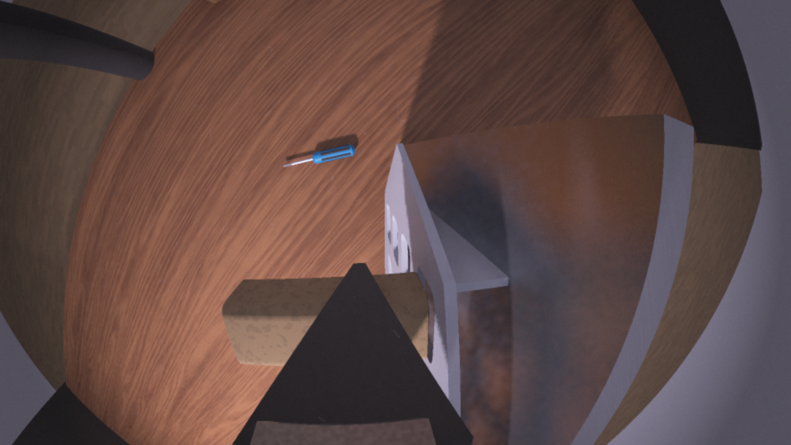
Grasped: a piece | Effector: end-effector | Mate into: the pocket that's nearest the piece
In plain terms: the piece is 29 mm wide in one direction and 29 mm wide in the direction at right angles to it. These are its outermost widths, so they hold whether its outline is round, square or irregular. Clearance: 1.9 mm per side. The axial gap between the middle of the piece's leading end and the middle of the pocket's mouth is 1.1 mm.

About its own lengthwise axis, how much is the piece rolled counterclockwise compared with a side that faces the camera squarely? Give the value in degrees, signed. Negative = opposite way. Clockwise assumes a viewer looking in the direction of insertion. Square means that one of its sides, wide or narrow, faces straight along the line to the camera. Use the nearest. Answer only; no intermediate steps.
-33
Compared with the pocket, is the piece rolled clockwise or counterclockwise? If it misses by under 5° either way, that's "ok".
ok
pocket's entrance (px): (424, 314)
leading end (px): (421, 314)
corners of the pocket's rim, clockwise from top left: (416, 261), (435, 298), (431, 370), (416, 324)
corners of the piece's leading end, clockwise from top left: (414, 269), (429, 301), (427, 362), (414, 323)
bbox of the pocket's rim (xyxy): [416, 261, 435, 370]
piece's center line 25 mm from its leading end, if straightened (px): (358, 319)
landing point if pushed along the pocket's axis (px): (423, 313)
